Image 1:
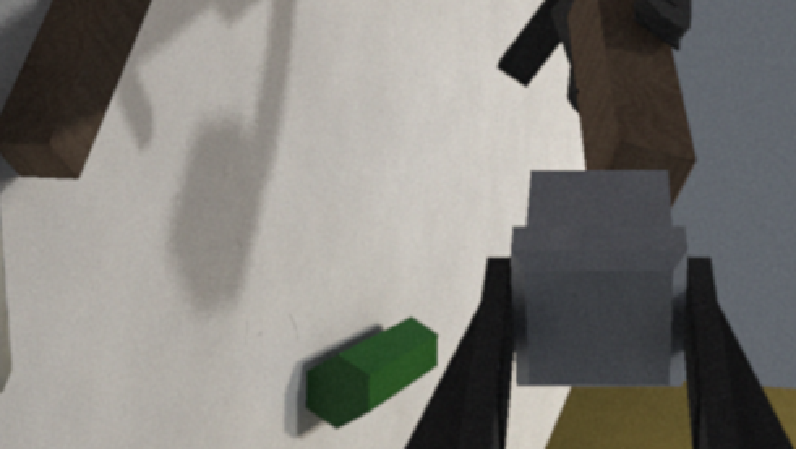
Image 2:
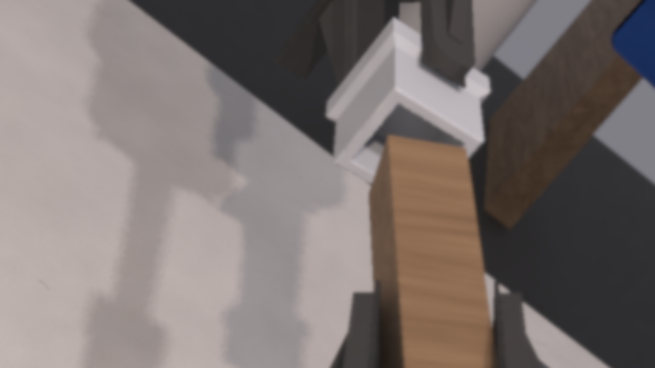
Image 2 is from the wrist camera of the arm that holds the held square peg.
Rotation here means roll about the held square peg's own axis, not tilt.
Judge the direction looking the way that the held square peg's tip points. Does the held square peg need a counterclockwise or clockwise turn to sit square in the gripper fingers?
Counterclockwise
